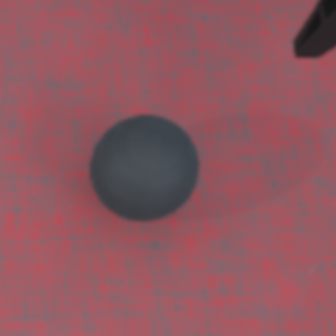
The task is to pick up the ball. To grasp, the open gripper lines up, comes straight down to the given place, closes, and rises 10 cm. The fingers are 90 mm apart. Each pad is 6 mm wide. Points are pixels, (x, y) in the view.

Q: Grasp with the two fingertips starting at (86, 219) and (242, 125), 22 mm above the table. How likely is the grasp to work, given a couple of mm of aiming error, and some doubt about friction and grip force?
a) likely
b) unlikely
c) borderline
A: a
